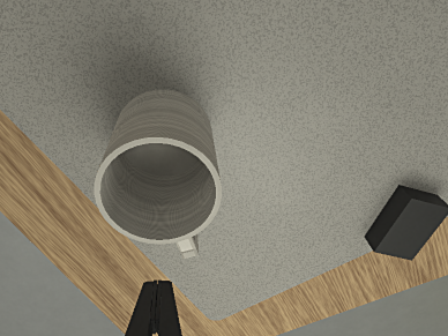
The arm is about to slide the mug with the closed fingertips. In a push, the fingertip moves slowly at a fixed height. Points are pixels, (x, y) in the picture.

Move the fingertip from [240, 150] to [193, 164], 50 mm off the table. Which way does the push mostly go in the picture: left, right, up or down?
left

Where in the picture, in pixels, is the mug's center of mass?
[164, 164]

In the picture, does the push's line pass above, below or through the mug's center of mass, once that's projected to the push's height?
Through it

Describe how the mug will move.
It slides along with almost no turn.
